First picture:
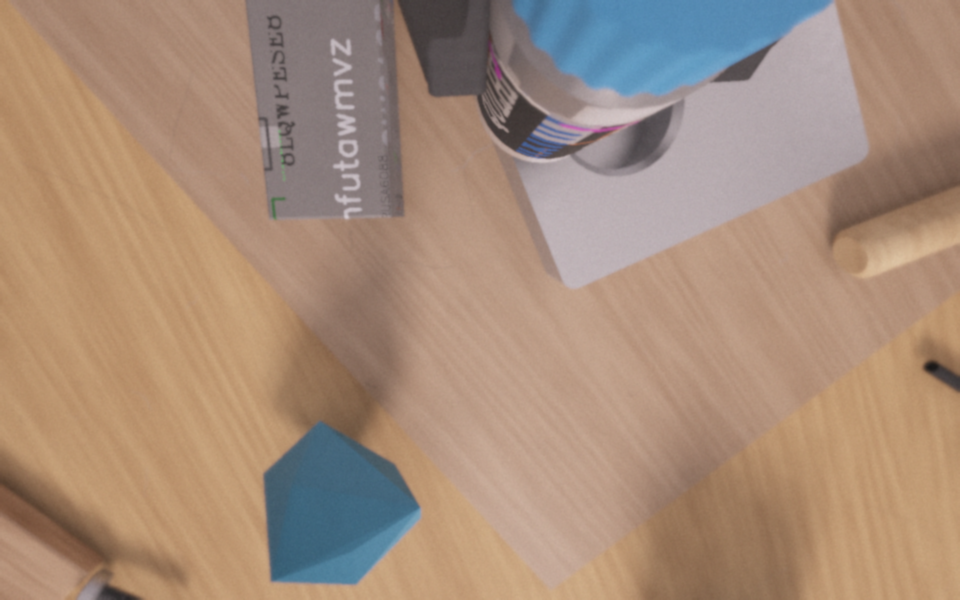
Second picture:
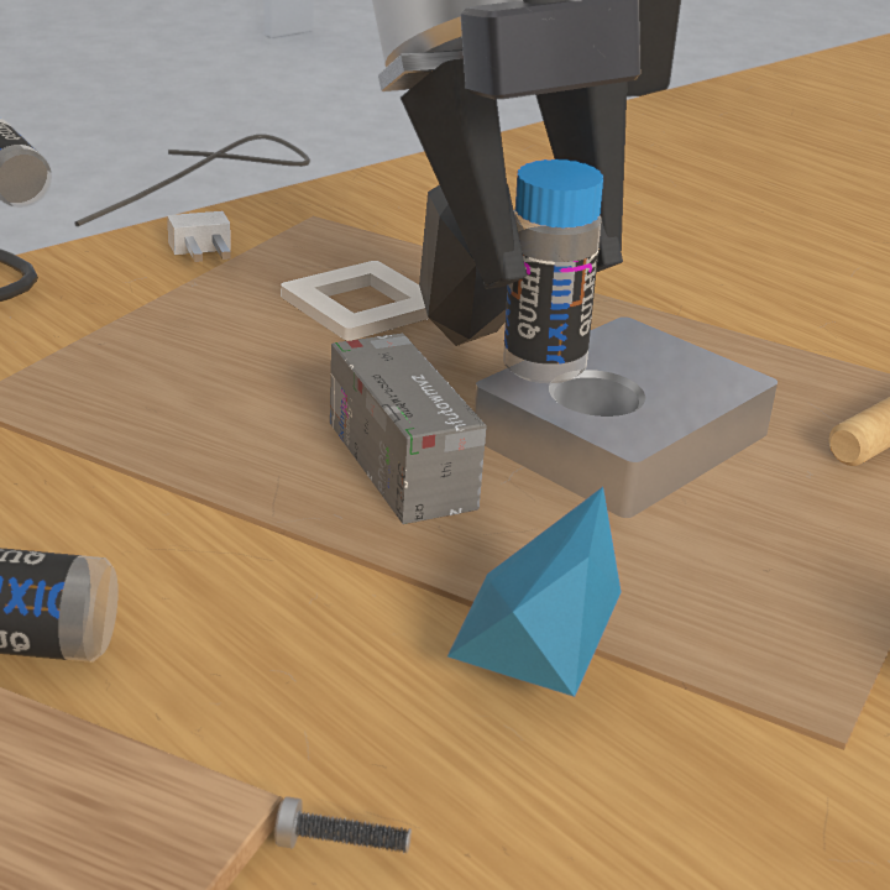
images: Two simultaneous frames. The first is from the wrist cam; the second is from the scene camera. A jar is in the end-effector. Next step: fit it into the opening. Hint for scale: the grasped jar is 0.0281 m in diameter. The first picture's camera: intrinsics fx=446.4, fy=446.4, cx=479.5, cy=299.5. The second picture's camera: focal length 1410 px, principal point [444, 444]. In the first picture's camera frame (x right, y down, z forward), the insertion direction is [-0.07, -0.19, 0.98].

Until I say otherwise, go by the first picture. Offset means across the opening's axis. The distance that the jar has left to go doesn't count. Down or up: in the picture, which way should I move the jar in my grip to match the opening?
up

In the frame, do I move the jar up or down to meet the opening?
up

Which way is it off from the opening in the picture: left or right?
Left

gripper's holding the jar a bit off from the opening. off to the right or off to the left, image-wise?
to the left
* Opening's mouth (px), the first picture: [618, 106]
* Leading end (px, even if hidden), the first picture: [540, 94]
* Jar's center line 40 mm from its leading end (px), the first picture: [596, 13]
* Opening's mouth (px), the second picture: [597, 392]
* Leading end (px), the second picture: [544, 365]
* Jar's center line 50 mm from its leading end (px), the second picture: [555, 227]
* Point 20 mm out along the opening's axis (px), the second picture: [603, 340]
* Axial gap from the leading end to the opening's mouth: 14.2 mm
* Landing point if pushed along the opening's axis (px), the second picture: [540, 403]
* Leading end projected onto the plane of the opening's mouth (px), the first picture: [528, 110]

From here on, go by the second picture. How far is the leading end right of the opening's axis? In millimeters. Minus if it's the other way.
-18.8

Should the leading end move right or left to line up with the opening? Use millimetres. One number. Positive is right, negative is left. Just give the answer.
+18.8
